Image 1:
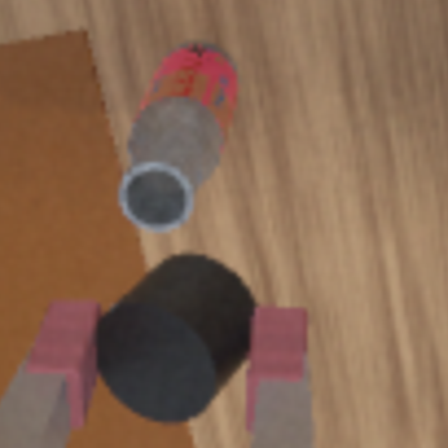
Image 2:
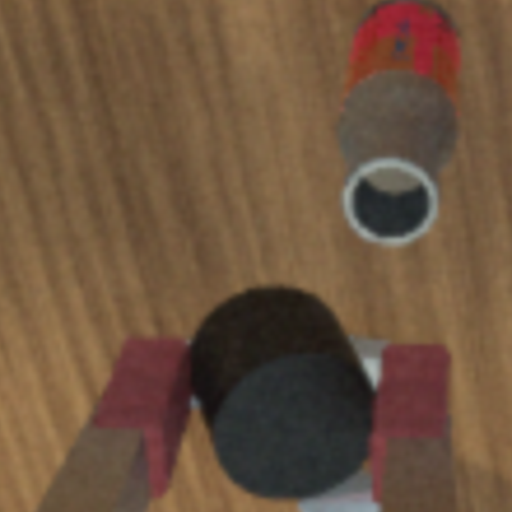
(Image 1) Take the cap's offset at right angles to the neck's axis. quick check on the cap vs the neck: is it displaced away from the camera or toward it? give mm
toward the camera, 4.0 mm
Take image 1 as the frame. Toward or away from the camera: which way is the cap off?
Toward the camera
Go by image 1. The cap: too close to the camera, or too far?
Too close
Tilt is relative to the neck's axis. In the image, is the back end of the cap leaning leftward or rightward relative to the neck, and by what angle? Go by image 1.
Leftward, 18°
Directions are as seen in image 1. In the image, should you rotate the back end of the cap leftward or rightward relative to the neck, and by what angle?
Rightward, 18°
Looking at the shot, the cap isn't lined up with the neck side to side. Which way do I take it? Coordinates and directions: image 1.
Left
